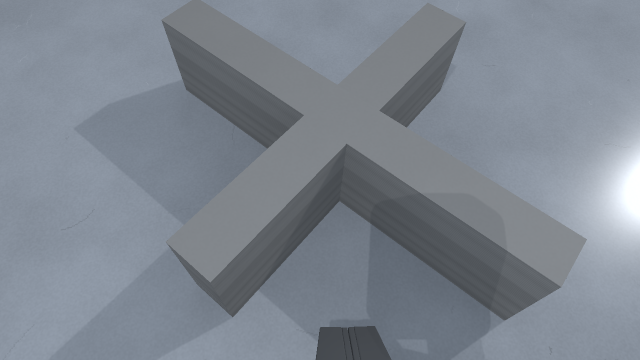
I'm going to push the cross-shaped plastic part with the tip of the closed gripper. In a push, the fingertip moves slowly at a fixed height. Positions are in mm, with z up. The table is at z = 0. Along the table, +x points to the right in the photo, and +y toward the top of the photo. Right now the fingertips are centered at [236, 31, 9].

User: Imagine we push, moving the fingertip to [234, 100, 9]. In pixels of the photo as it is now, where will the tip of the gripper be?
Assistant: [336, 134]

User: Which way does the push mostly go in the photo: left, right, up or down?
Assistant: up

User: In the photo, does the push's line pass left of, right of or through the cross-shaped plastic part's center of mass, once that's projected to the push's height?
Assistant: Through it

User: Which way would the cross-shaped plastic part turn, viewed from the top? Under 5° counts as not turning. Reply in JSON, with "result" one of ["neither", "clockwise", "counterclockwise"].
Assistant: {"result": "neither"}
